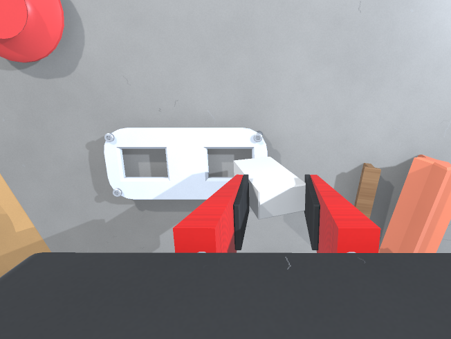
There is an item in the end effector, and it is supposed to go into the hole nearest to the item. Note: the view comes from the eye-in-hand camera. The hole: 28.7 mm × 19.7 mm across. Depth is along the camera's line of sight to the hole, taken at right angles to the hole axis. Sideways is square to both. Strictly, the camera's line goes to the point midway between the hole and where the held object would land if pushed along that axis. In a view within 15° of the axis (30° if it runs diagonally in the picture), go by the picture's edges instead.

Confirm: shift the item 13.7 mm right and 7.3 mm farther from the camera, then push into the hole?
Not yet. That move goes the wrong way. Swing the item's tail end 19.2° left and 9.4° farther from the camera, pivoting on its tip. Shift the item 13.7 mm left and 7.3 mm farther from the camera. Then slide it straight in.
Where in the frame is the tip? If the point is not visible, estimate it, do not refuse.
(252, 168)
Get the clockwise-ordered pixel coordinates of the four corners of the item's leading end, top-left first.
(234, 161), (268, 157), (268, 176), (235, 180)
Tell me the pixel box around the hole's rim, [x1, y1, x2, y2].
[205, 149, 252, 179]
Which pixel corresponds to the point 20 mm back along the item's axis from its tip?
(263, 180)
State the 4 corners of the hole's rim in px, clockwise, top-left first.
(205, 149), (251, 149), (252, 179), (207, 179)
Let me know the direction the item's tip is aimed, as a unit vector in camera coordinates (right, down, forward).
[-0.36, -0.20, 0.91]
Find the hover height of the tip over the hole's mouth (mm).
12.4
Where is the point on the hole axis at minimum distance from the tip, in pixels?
(225, 171)
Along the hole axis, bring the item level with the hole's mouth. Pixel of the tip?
(253, 162)
